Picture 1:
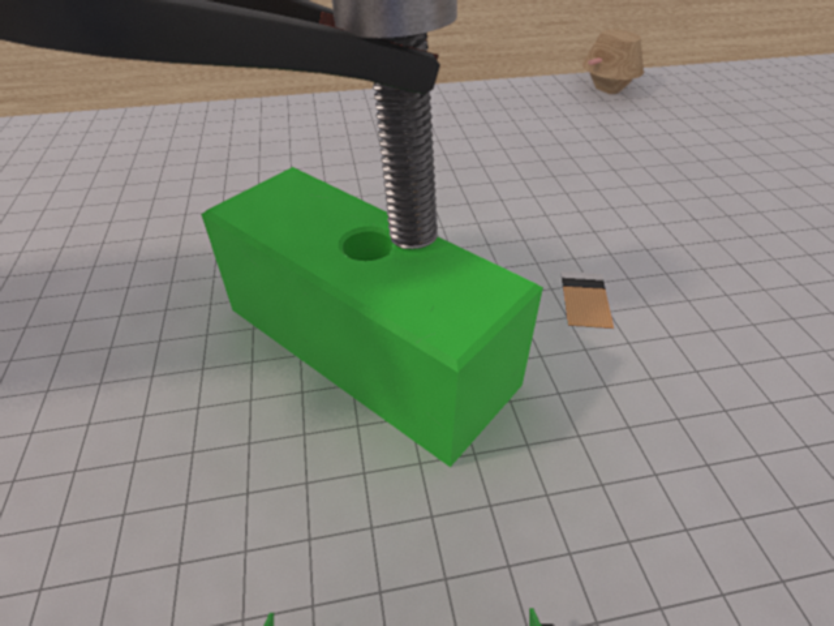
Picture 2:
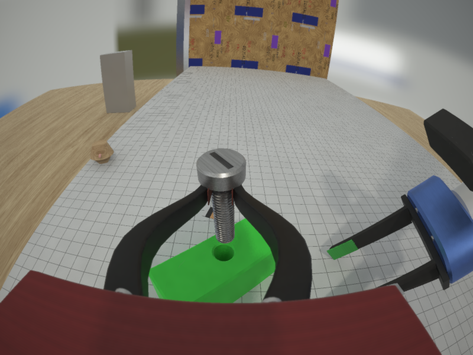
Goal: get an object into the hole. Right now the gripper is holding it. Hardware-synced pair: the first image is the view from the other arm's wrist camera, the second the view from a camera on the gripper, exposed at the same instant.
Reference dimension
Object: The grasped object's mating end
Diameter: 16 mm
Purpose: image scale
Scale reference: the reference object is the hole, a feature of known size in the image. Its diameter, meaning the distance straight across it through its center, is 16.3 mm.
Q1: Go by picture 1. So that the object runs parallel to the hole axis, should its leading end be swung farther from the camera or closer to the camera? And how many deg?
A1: farther, 3 degrees

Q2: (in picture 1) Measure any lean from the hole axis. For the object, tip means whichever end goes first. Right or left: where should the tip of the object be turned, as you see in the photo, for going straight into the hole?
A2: left

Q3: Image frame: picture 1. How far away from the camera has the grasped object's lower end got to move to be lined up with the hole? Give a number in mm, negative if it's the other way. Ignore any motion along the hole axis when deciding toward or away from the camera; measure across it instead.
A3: -1.3
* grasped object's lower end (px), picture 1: (414, 237)
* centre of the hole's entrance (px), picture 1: (367, 243)
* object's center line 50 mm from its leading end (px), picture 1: (400, 77)
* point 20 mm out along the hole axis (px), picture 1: (362, 188)
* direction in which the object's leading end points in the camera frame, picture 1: [0.07, 0.76, 0.65]
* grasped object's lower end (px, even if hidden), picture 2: (225, 236)
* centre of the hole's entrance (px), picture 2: (223, 251)
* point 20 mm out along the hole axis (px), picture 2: (224, 235)
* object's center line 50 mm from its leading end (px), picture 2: (222, 191)
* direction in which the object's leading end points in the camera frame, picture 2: [0.00, 0.79, 0.62]
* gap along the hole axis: 0.8 mm
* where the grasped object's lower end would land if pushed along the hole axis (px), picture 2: (225, 236)
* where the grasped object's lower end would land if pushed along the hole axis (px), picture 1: (414, 238)
